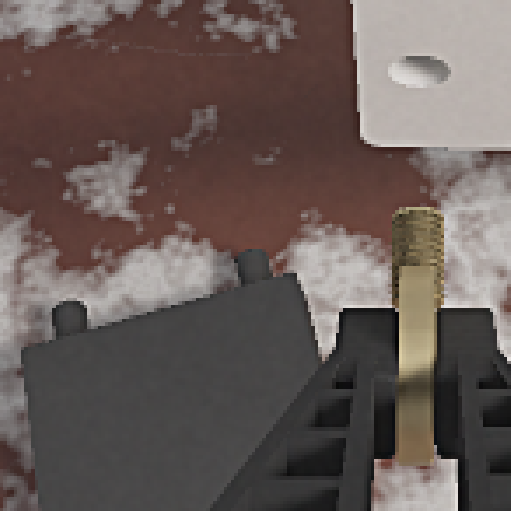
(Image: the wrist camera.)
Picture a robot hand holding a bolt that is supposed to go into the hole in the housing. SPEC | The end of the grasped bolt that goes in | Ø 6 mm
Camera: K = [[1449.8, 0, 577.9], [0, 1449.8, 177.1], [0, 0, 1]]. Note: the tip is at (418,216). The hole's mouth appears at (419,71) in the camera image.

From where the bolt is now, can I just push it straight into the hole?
Yes. It's lined up and straight, so slide it straight in.

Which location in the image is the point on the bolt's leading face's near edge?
(418,205)

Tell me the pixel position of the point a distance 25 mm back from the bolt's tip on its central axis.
(416,440)

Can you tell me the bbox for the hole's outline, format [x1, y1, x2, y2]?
[389, 55, 450, 86]

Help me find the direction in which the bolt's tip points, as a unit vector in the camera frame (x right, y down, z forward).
[-0.04, -0.90, 0.44]

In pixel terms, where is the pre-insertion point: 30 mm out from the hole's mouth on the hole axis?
(417,316)

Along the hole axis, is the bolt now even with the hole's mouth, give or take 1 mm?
no

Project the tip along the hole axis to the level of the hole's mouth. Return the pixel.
(419,71)
